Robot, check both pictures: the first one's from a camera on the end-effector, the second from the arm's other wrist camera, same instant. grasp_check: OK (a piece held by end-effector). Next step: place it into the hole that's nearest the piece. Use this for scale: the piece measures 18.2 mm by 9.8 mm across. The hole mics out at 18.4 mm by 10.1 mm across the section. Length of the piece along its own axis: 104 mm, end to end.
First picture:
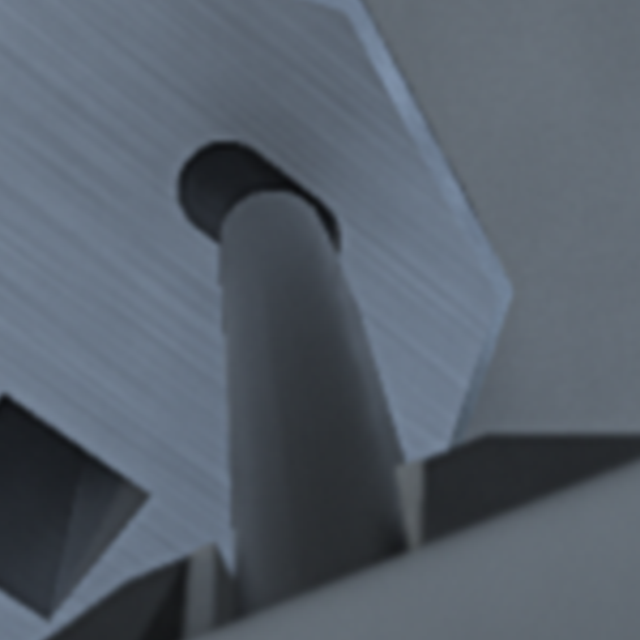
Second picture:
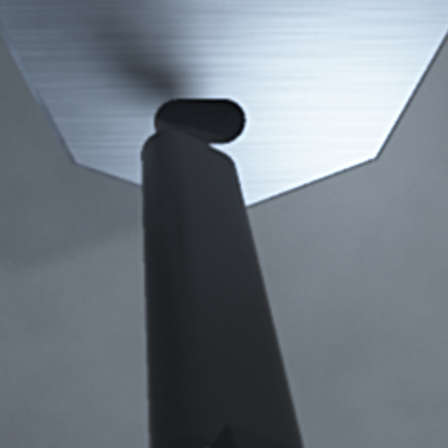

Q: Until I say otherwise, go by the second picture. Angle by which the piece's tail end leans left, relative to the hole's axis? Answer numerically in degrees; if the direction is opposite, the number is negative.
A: 0
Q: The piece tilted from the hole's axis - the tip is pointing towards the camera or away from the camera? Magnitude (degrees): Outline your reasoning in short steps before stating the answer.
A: Tip at (189, 164)
50 mm back along its center line: (215, 350)
If it were straight, that would be at (215, 339)
The difference has a component of 11.4 px away from the camera
At about 6.33 px/mm, that's 11.4 / 6.33 = 1.8 mm
Its tail end leans asin(1.8 / 50) = 2° that way, so its tip points towards the camera
Answer: 2° towards
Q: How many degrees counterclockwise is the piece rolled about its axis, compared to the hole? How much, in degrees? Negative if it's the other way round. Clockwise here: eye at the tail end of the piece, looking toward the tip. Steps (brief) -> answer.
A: Across its tip, its midline runs from (144, 143) to (232, 183)
Matched to the hole, that would run from (138, 164) to (239, 163)
So it's rolled about 28° clockwise
Answer: -28
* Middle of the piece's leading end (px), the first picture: (291, 285)
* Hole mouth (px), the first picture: (259, 215)
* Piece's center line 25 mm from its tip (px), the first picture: (306, 364)
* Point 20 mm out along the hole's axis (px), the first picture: (261, 269)
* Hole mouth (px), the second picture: (200, 121)
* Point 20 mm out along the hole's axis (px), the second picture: (208, 166)
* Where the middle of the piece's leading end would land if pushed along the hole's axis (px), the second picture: (183, 123)
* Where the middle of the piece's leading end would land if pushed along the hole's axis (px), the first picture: (286, 233)
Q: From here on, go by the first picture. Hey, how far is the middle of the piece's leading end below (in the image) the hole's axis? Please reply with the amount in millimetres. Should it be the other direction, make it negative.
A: 1.9
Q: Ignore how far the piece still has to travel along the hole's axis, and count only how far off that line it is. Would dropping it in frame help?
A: No
